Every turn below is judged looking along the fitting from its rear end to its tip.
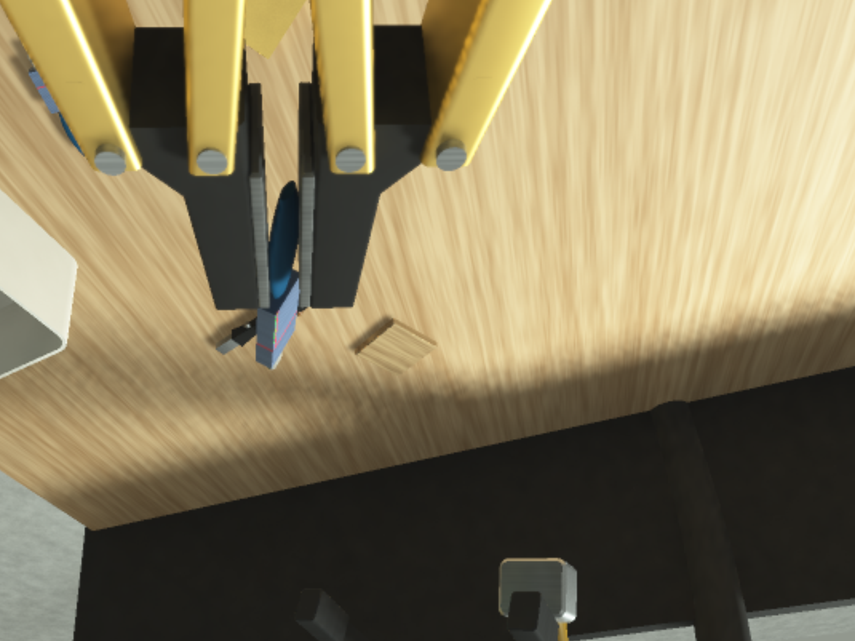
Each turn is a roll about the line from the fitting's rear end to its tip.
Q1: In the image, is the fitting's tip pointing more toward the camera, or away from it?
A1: Away

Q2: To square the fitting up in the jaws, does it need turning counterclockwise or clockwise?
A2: Counterclockwise

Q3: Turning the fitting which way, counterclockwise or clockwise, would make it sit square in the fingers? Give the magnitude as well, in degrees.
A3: 28° counterclockwise
